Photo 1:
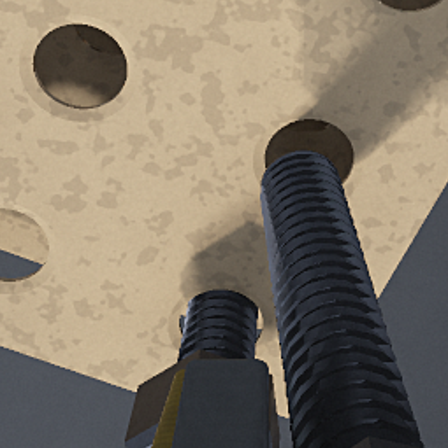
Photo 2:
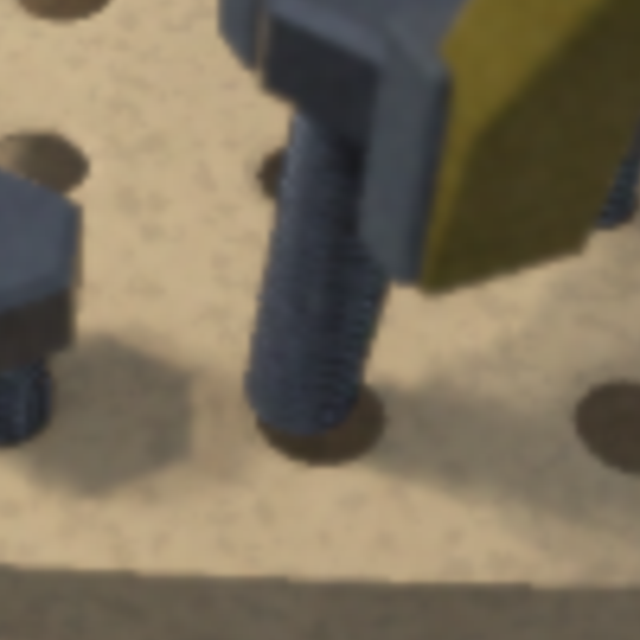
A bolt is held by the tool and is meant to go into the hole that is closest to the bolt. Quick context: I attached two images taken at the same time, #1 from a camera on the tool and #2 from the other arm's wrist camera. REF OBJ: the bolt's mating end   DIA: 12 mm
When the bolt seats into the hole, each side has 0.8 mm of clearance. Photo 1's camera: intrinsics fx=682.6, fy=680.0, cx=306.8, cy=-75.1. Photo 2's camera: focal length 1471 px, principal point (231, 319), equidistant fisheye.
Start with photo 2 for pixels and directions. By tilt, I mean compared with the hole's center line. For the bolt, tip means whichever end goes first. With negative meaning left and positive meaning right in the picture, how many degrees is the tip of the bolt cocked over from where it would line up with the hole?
-4°

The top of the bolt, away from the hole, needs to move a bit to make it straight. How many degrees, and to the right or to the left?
4° to the left

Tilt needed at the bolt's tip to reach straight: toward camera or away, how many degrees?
Toward, 6°

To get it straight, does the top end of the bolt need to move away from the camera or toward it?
Away

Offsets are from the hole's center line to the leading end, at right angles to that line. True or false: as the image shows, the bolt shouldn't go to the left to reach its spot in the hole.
True

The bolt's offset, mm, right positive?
-2.4 mm
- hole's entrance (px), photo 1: (309, 161)
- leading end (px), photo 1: (299, 183)
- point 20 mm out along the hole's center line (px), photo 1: (312, 259)
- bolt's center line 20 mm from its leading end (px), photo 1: (322, 287)
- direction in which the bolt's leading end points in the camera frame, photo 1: [-0.15, -0.26, 0.96]
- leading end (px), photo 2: (300, 388)
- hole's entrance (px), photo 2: (321, 410)
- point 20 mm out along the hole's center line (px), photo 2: (340, 271)
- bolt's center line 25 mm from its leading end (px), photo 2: (338, 231)
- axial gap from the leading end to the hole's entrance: 2.5 mm
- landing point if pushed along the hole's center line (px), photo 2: (298, 404)
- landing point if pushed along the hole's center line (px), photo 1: (299, 172)
